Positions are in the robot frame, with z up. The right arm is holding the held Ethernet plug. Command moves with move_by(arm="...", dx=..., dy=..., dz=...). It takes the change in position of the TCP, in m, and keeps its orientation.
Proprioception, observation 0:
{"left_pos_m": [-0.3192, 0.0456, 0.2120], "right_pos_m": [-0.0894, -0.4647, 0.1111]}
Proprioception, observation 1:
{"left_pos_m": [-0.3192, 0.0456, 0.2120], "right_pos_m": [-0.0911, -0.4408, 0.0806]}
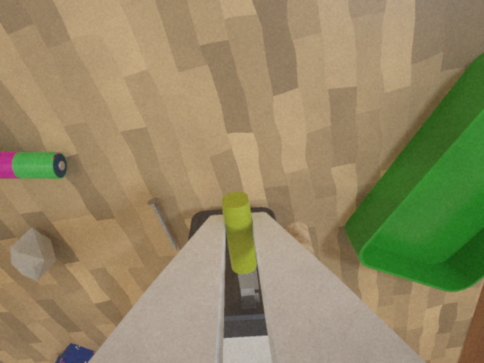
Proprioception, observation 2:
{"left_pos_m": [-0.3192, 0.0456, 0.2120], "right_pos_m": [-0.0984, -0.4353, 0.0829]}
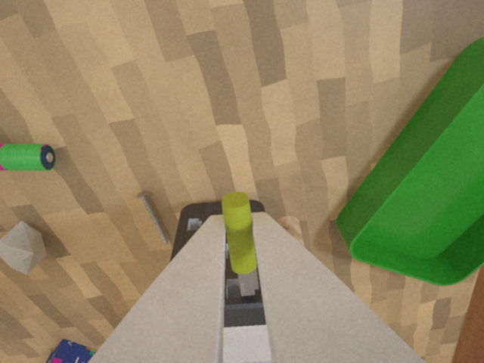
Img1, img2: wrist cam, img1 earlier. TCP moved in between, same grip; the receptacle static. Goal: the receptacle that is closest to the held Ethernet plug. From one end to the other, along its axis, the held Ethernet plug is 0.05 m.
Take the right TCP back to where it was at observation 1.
move_by(arm="right", dx=0.0073, dy=-0.0055, dz=-0.0023)
